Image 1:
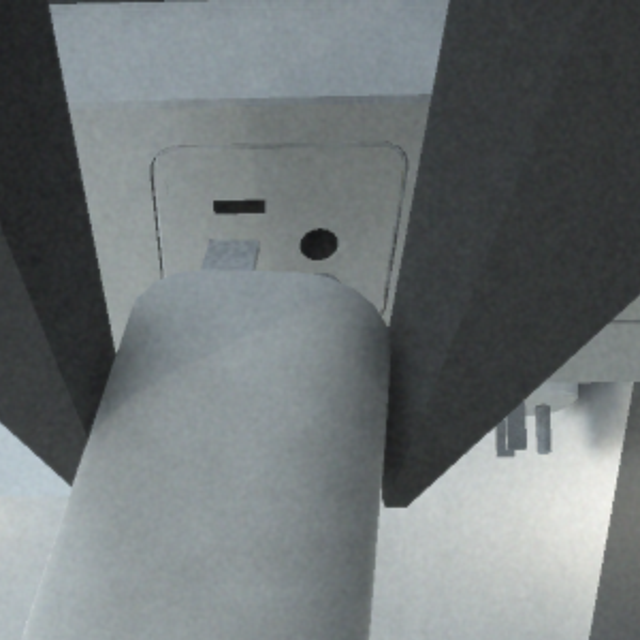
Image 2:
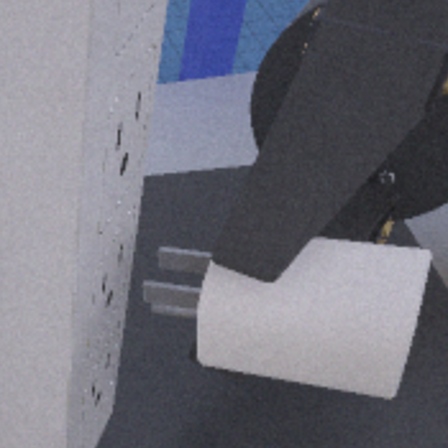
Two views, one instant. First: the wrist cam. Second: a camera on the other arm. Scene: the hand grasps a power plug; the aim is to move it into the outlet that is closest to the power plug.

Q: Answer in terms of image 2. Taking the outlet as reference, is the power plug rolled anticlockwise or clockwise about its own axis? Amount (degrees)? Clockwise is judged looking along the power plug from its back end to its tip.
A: 4.7° anticlockwise
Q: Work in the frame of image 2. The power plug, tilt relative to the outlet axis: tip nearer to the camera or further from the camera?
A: Further
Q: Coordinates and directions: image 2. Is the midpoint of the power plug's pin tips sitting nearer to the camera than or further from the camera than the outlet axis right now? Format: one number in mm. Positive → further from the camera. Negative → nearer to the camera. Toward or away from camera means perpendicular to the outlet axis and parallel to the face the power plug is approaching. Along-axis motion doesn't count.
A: 1.5
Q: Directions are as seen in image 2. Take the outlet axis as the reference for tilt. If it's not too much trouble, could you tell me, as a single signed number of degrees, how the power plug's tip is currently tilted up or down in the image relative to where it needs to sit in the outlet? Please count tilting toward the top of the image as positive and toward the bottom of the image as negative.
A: -6.6°
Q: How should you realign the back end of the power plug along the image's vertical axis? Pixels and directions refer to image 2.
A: Tilt it down
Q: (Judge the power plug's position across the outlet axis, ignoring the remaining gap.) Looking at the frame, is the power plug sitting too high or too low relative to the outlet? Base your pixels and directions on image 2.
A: Too high
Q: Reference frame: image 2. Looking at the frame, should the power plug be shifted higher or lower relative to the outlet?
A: Lower
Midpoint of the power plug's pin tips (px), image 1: (278, 284)
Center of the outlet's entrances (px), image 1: (276, 245)
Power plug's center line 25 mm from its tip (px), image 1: (250, 427)
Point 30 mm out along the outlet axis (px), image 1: (283, 405)
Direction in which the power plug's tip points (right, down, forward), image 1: [0.16, -0.81, 0.57]
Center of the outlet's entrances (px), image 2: (110, 283)
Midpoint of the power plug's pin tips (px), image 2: (152, 288)
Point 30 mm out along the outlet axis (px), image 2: (221, 313)
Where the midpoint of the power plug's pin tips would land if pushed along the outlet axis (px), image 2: (113, 277)
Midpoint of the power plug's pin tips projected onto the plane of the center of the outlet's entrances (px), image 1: (276, 232)
